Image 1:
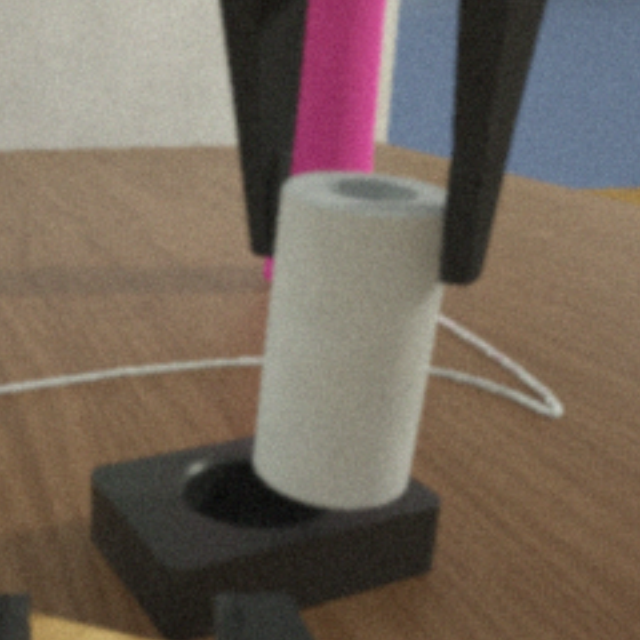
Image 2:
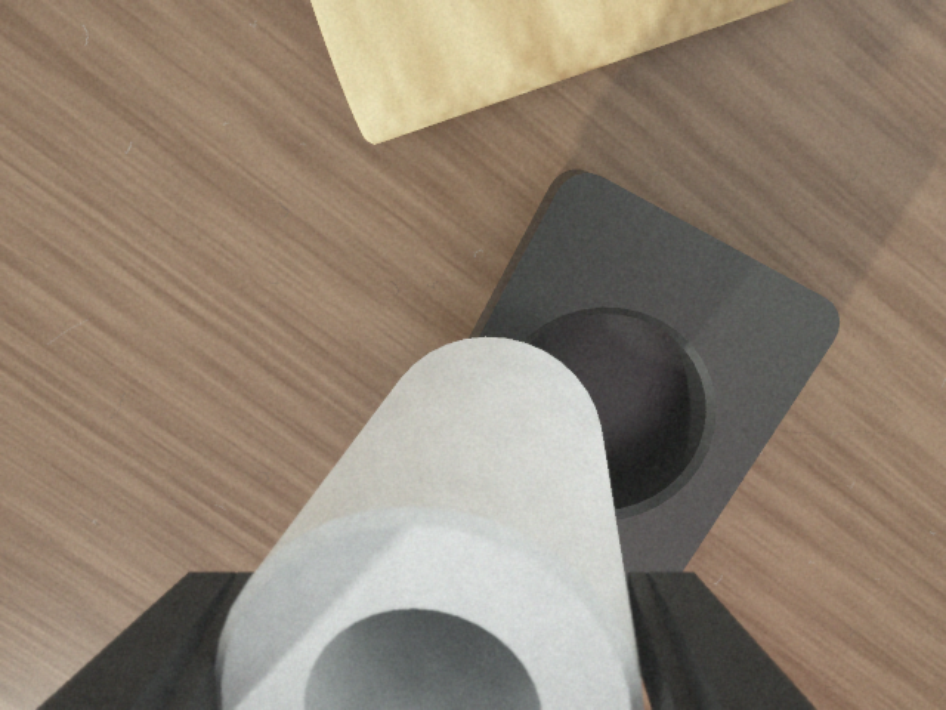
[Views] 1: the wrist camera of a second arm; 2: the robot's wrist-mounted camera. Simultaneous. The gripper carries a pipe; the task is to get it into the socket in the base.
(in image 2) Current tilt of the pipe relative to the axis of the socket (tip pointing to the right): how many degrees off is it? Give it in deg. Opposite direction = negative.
3.9
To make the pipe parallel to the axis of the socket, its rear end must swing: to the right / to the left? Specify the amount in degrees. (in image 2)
Right, 3.9°
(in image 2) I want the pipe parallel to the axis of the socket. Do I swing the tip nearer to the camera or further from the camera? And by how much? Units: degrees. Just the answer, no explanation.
Nearer, 2.3°
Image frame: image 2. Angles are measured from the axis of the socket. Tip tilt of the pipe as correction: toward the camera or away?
As correction, the tip should be tilted 2.3° toward the camera.
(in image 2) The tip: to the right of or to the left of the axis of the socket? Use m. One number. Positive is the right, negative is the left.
-0.0206
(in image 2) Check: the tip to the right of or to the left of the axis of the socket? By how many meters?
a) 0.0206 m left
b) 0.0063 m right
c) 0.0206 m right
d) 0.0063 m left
a
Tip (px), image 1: (329, 466)
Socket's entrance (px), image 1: (255, 488)
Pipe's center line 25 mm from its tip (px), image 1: (342, 376)
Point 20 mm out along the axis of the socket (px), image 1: (258, 420)
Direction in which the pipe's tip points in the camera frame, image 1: [-0.05, 0.92, 0.39]
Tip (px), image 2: (489, 446)
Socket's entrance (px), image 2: (602, 417)
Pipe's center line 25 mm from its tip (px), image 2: (475, 505)
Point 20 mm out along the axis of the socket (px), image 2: (618, 458)
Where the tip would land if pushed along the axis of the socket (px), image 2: (490, 421)
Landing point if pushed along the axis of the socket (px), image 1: (326, 511)
